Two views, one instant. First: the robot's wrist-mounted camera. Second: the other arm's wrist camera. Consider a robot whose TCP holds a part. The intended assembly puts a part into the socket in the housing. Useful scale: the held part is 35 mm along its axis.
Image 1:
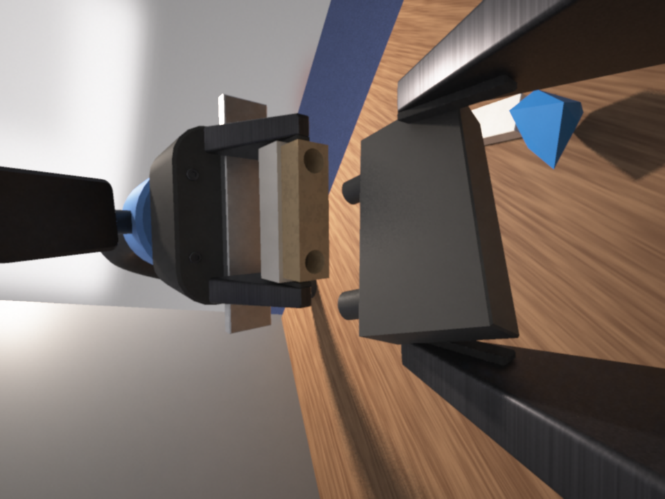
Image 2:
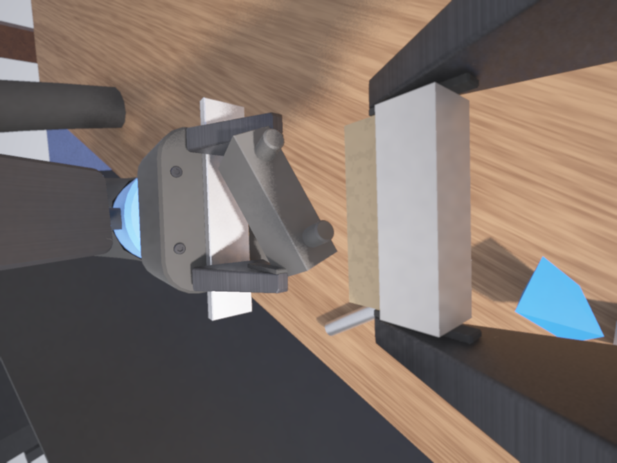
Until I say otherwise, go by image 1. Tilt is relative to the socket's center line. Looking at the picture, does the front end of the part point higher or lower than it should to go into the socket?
lower

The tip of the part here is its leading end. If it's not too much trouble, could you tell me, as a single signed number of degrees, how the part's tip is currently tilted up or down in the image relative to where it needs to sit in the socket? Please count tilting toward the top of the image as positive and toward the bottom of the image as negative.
-16°

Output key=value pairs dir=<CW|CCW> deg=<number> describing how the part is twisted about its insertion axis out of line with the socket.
dir=CW deg=20

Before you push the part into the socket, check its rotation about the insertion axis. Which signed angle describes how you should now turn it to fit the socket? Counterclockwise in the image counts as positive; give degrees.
+20°

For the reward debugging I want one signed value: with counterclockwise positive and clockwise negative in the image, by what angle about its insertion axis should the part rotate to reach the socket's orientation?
20°

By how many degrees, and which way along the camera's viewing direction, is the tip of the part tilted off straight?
11° toward the camera

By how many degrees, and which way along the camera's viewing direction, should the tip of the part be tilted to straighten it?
11° away from the camera

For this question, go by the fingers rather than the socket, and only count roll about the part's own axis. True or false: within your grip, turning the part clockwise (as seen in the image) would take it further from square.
True

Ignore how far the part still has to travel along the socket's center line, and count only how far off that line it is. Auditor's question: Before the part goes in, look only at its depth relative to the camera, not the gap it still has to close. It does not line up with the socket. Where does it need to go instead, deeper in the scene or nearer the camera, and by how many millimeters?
Deeper in the scene, 4.1 mm

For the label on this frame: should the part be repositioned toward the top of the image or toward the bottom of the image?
Top

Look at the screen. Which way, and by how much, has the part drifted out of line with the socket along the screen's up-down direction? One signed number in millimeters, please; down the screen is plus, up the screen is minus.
+9.9 mm
